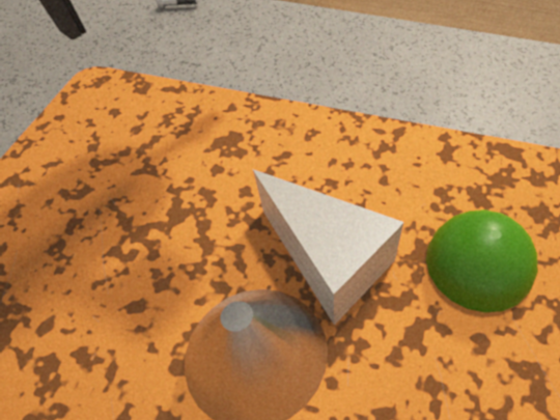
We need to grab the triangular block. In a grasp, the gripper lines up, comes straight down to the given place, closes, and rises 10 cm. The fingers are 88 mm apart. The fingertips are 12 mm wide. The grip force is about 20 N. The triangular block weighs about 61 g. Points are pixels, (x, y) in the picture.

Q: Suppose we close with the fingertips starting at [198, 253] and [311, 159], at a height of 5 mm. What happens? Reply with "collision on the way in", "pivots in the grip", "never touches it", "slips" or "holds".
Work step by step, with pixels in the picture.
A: Way in: clear.
The fingers overlap it by 30 mm from their tips.
Width at the pads: 1 mm
Once gripped, the pads press on it about 20° from head-on.
Weight: about 61 g
Center of mass: [328, 244], 50 mm horizontally from the middle of where it's gripped
The pads can hold that.
Answer: holds
